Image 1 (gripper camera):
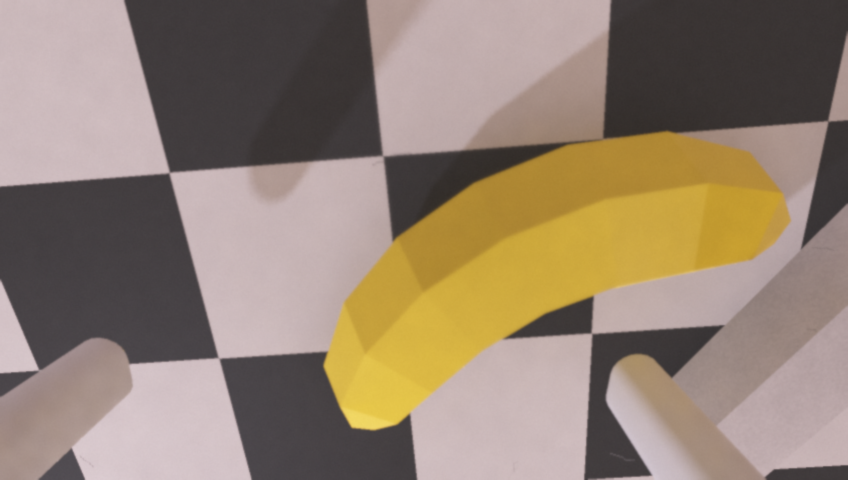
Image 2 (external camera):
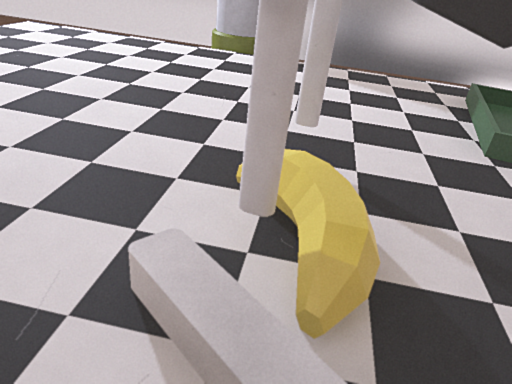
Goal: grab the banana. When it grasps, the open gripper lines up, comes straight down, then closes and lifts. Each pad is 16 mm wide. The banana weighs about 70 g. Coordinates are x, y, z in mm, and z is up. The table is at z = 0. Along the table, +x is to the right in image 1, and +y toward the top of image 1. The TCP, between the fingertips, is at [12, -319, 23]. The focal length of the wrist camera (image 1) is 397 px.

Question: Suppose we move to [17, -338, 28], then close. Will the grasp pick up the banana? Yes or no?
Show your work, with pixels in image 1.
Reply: Open fingertips: [159, 453] and [629, 466]
Their height above the table: 28 mm
Way in: clear.
Between the pads: nothing. They close 4 mm short of it.
Answer: No

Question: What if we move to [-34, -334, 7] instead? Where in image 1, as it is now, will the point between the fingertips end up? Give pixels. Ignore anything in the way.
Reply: [210, 383]

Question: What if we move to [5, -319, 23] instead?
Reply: [340, 375]
